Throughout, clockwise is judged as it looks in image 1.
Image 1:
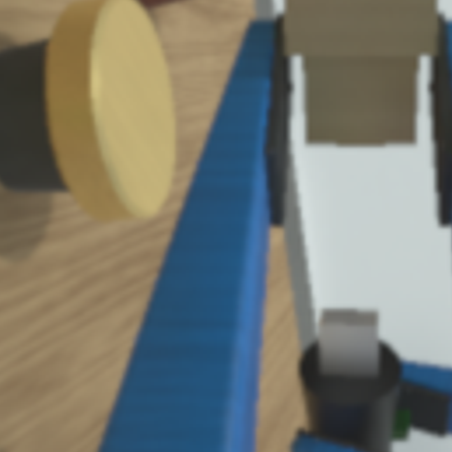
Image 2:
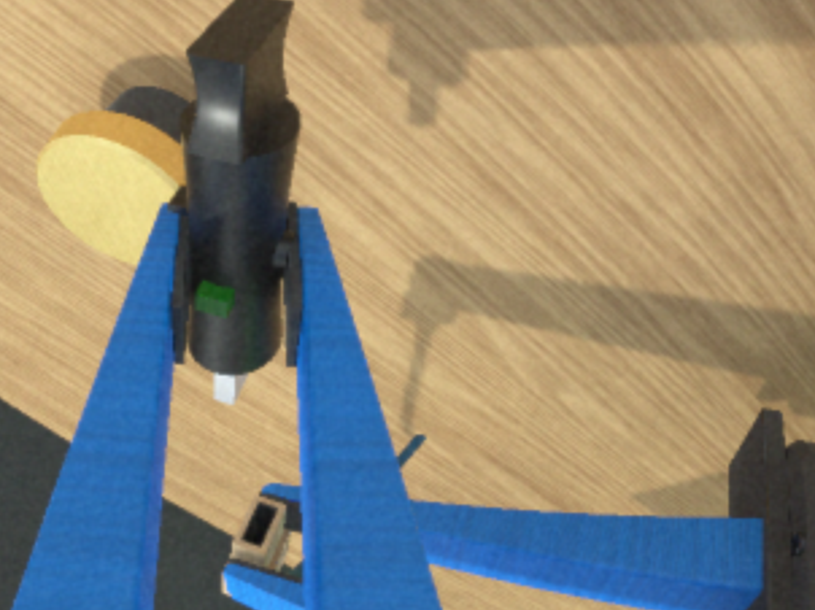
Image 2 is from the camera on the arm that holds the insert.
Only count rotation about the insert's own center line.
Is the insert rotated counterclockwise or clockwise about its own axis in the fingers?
counterclockwise

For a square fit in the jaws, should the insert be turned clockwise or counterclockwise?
clockwise
